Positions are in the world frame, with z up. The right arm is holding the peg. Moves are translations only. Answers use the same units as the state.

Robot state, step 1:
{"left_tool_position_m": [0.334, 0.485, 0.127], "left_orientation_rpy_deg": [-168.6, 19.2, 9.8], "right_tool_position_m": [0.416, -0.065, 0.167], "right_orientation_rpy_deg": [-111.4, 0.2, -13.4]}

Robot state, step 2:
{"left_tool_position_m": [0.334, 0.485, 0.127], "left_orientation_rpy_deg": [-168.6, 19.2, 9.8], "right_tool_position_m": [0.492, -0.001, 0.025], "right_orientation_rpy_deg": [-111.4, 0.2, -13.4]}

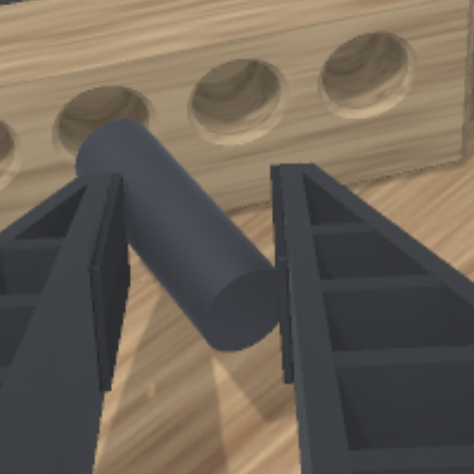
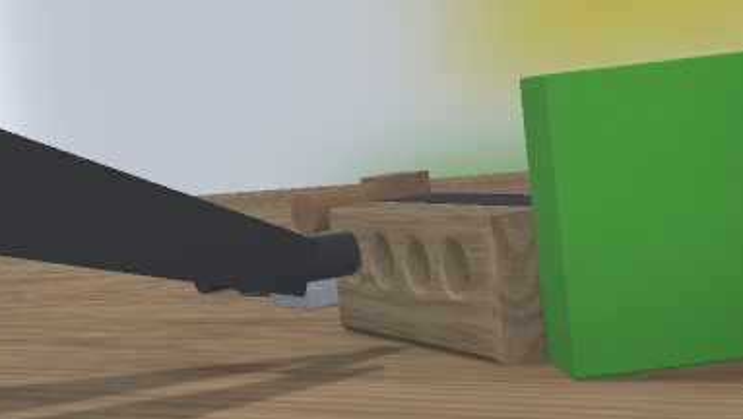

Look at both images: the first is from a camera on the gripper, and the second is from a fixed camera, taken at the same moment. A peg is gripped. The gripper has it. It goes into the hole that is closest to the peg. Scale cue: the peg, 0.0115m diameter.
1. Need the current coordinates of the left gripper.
[0.334, 0.485, 0.127]

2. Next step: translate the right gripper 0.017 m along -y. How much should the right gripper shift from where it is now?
[0.000, -0.017, 0.000]

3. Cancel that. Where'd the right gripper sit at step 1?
[0.416, -0.065, 0.167]
